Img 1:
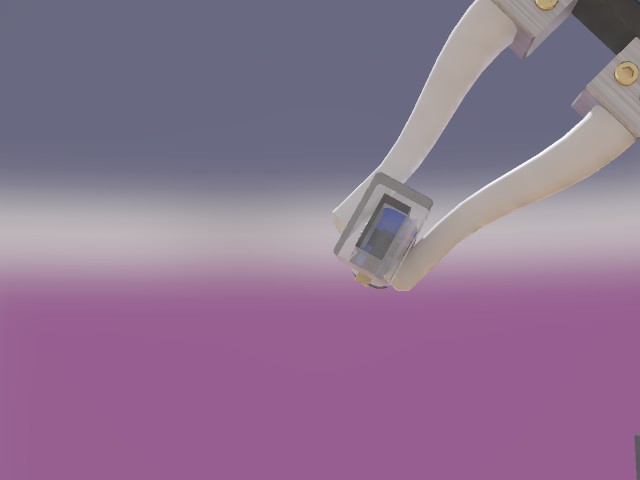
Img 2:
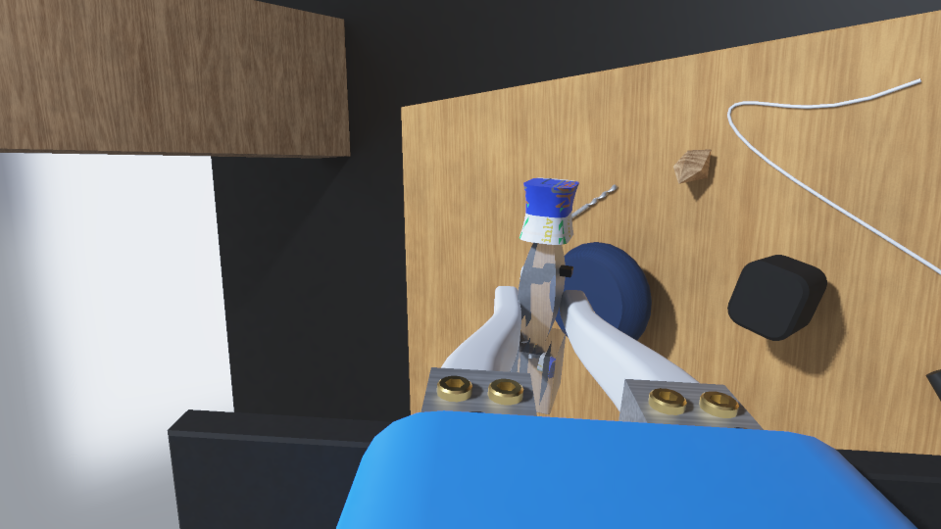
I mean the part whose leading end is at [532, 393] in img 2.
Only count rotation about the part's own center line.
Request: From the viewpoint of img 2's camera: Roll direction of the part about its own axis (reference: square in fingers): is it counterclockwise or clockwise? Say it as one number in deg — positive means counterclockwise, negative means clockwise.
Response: -16
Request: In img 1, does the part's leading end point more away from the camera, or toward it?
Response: Toward
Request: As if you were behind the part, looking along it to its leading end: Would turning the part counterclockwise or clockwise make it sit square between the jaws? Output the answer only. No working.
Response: Counterclockwise
